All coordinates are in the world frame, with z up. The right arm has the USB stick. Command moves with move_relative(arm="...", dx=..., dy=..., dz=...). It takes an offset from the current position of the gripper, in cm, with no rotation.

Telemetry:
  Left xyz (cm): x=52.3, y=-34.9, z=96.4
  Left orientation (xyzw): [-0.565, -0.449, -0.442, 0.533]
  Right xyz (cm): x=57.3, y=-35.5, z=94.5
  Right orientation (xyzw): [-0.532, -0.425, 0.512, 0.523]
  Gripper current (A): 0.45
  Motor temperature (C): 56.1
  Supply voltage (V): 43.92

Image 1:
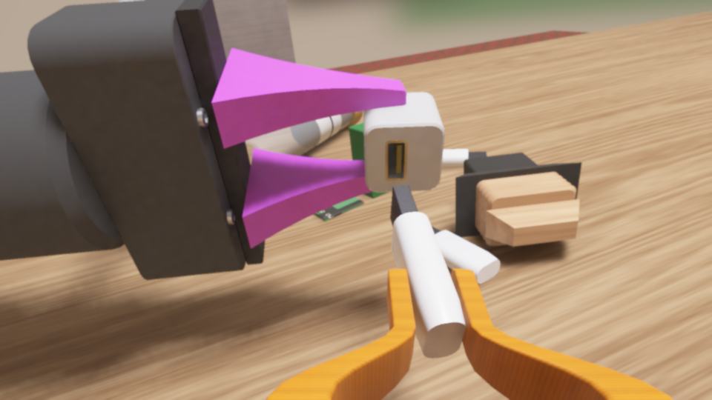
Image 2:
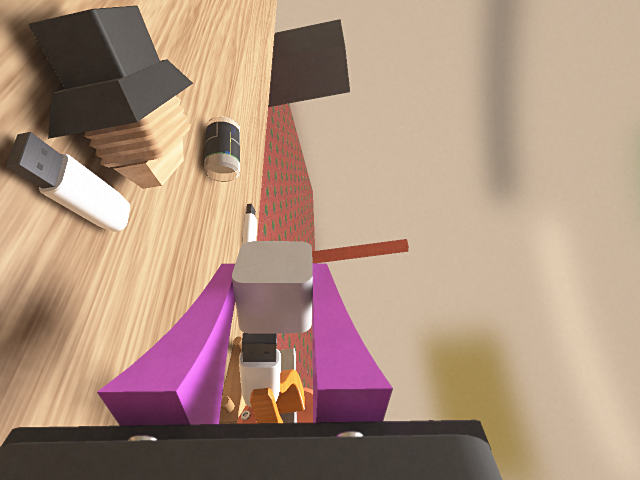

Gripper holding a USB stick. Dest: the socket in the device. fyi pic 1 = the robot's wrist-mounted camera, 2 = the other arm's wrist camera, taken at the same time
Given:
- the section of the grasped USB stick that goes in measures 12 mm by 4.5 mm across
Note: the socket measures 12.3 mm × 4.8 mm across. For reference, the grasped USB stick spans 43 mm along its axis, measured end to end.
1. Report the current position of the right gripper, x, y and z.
x=57.3, y=-35.5, z=94.5
